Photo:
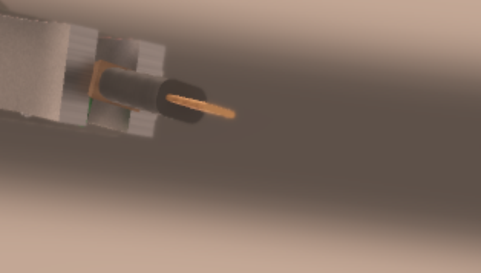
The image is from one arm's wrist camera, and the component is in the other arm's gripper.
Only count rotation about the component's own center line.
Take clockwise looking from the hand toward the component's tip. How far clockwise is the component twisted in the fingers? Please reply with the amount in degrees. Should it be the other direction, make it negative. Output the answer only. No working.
-6
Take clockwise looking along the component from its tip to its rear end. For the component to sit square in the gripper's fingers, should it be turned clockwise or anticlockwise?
Anticlockwise
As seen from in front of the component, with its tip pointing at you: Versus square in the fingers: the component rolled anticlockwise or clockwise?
Clockwise
